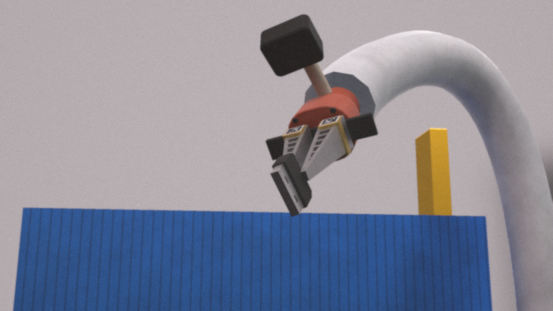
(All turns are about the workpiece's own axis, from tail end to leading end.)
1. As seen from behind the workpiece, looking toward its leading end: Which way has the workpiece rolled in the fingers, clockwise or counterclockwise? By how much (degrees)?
6.3° clockwise
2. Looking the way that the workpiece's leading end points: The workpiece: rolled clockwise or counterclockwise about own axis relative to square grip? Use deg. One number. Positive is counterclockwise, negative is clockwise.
-6.3
